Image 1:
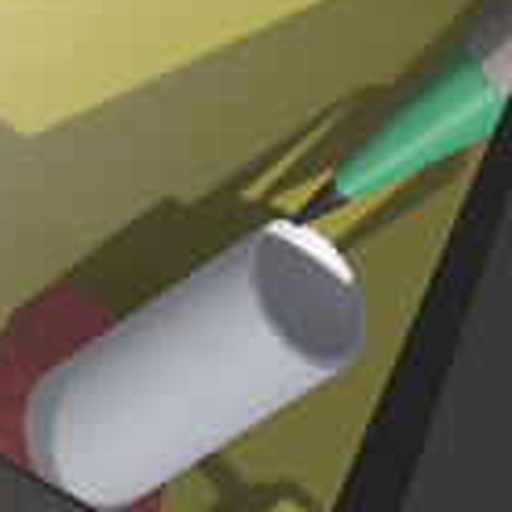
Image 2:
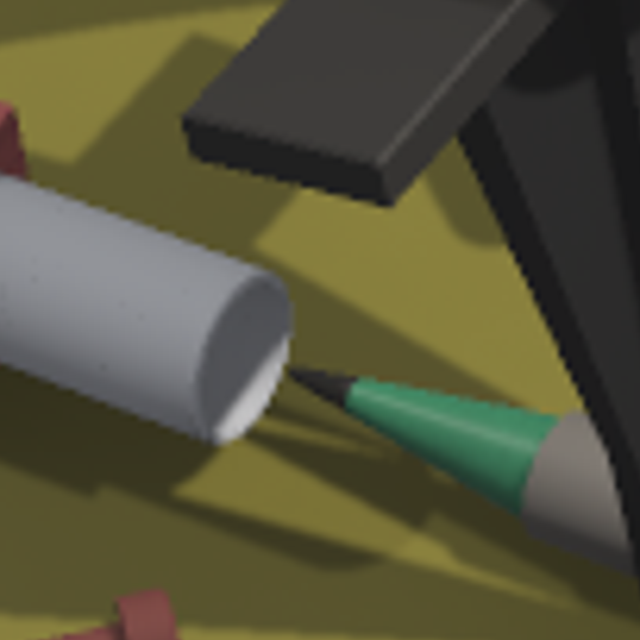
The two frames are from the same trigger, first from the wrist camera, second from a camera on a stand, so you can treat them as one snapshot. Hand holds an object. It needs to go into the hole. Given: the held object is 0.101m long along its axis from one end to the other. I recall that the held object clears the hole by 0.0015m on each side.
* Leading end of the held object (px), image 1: (295, 222)
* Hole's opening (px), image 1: (310, 290)
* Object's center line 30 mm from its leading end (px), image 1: (471, 92)
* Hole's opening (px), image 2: (244, 359)
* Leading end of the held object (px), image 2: (291, 372)
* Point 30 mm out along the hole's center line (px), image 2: (465, 442)
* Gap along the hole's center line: 1.9 mm
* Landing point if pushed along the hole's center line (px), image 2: (278, 367)
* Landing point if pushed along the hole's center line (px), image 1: (284, 229)

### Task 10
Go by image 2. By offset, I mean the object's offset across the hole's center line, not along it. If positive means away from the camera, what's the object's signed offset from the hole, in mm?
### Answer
+8.7 mm

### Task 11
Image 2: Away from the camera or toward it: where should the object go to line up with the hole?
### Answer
Toward it

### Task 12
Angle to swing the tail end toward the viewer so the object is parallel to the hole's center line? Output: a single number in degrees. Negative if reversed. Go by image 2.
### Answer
2

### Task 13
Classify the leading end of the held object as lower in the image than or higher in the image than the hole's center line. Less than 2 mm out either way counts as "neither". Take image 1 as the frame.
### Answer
Higher

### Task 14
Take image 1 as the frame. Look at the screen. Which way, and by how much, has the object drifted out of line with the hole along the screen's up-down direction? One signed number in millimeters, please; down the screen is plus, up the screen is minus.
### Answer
-8.4 mm
